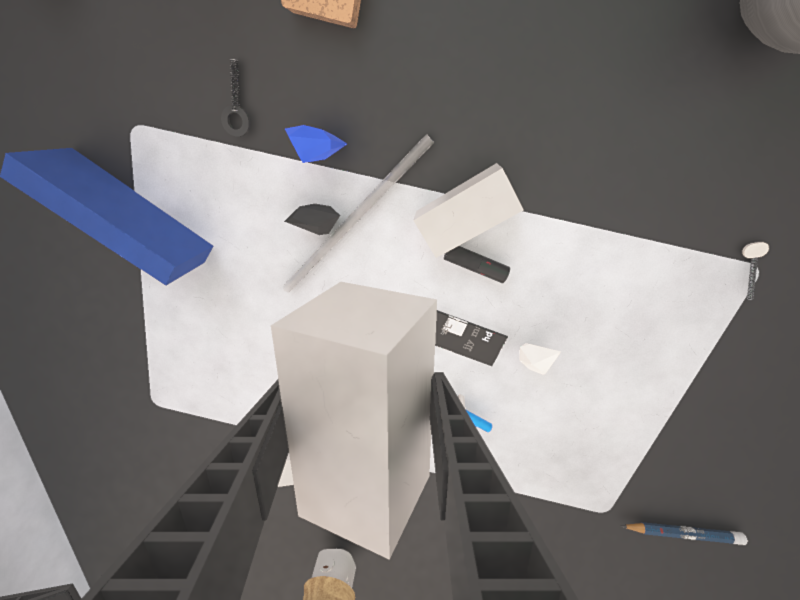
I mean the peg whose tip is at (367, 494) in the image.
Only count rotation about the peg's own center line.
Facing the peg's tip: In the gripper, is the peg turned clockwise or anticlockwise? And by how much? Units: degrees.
25 degrees anticlockwise
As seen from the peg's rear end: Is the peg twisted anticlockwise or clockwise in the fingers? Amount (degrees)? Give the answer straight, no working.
25 degrees clockwise
